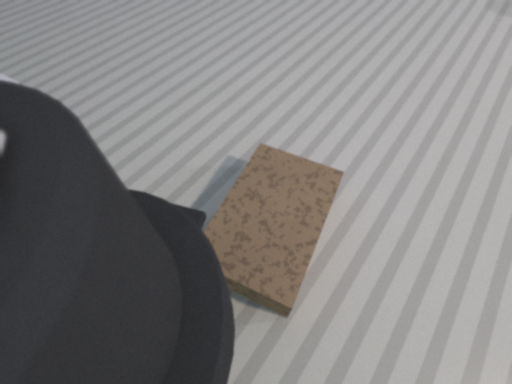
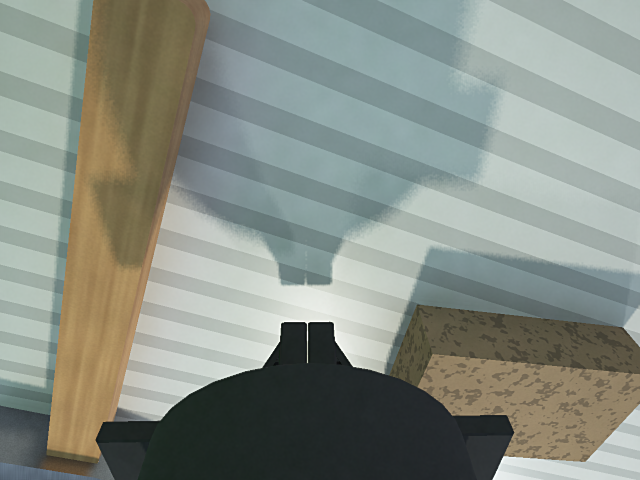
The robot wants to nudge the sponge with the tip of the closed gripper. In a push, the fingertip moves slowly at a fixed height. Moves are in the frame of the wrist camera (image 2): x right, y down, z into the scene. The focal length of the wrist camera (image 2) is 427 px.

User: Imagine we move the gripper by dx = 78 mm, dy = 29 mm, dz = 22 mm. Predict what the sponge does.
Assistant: It slides along with almost no turn.

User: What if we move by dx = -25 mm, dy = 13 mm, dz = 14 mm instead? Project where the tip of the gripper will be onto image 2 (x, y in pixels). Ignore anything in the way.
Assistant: [245, 354]
